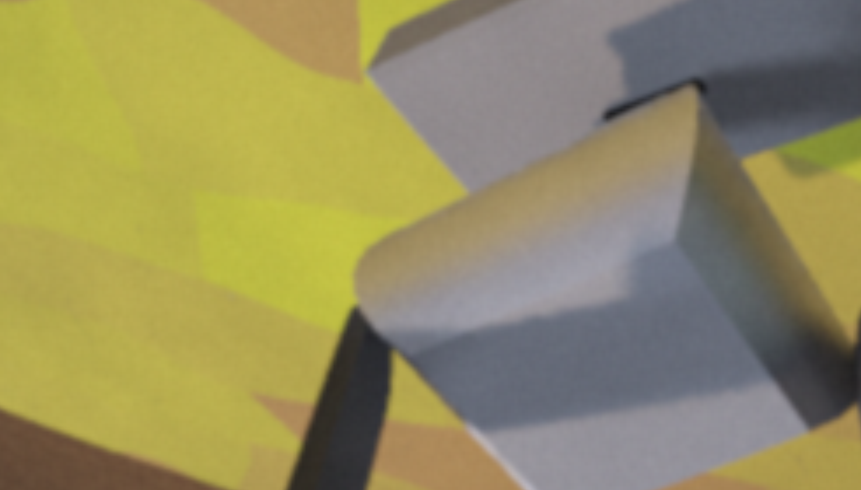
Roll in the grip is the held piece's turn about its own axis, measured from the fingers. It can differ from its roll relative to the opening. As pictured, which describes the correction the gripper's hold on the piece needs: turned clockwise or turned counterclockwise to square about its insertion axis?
It needs to be turned clockwise.

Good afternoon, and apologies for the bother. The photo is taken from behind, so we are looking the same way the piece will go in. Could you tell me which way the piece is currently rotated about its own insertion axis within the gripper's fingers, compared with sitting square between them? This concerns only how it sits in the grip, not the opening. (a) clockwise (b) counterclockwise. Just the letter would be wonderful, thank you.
b

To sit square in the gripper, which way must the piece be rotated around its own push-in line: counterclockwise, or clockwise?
It must be rotated clockwise, by 30 degrees.

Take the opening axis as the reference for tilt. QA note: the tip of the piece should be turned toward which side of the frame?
Right

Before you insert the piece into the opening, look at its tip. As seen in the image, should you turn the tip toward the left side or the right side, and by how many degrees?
The right side, 6 degrees

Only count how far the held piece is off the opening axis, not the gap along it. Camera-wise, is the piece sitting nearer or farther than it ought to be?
farther

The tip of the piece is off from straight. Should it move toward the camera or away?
toward

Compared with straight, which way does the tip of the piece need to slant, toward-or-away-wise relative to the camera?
Toward the camera

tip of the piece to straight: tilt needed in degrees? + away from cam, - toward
-12°

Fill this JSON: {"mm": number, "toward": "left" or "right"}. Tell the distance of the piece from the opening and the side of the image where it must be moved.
{"mm": 3.7, "toward": "right"}
